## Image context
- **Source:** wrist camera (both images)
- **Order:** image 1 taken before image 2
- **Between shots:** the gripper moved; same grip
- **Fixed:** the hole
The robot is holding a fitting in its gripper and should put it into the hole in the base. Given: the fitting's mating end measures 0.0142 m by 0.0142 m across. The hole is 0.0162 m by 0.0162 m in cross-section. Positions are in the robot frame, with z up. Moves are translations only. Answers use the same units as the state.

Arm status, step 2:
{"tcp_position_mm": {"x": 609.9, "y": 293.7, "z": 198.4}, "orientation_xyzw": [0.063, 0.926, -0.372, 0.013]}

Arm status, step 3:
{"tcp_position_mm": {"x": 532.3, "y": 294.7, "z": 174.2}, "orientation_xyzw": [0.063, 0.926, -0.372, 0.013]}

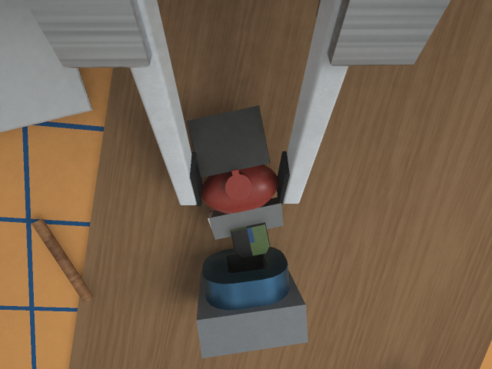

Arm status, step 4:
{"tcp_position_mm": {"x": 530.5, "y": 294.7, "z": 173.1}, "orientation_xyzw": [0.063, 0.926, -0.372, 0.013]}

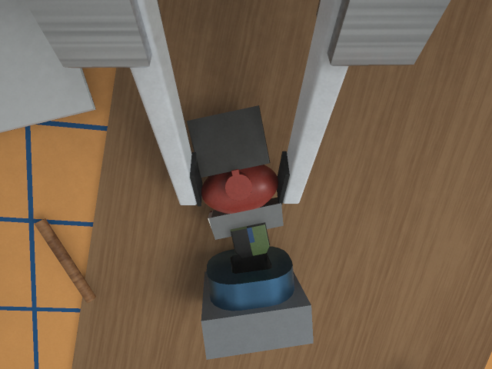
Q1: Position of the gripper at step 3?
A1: {"x": 532.3, "y": 294.7, "z": 174.2}

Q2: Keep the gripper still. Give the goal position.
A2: {"x": 530.5, "y": 294.7, "z": 173.1}
